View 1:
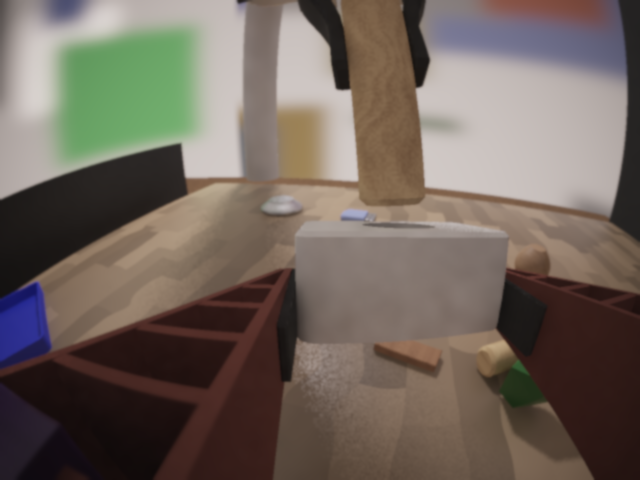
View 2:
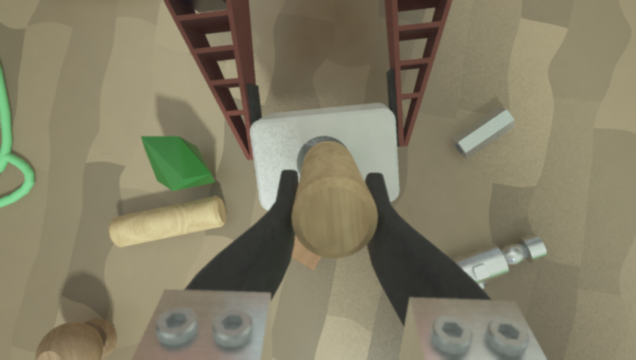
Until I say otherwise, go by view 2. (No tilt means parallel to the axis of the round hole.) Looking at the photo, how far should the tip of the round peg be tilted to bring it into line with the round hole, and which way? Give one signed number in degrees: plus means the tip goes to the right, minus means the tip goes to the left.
4°

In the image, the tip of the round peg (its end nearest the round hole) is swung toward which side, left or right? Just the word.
left

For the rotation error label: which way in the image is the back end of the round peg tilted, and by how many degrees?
Right, 4°

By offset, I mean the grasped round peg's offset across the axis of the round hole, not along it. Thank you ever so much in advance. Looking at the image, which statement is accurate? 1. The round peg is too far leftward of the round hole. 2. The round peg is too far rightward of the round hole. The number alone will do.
2

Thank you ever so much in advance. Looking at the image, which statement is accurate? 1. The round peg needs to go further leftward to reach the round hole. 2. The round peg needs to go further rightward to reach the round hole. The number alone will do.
1

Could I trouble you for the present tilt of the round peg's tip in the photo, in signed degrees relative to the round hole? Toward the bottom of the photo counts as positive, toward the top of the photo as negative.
+3°
